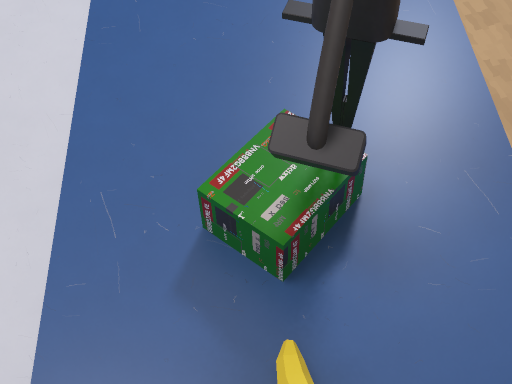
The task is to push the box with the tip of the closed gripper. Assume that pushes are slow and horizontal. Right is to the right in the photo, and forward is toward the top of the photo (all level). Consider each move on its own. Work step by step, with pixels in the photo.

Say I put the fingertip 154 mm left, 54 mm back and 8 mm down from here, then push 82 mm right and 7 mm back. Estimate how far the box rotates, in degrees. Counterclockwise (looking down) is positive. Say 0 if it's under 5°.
Center of mass: (283, 191)
Path: (165, 185) to (261, 190)
Looking along the push, its line passes 10 mm right of the center of mass.
Pushing on the right turns it counterclockwise.
Answer: 22

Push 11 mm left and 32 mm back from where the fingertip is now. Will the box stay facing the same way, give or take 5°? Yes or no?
Center of mass: (283, 191)
Path: (342, 129) to (332, 157)
Looking along the push, its line passes 34 mm left of the center of mass.
Pushing on the left turns it clockwise.
Answer: No
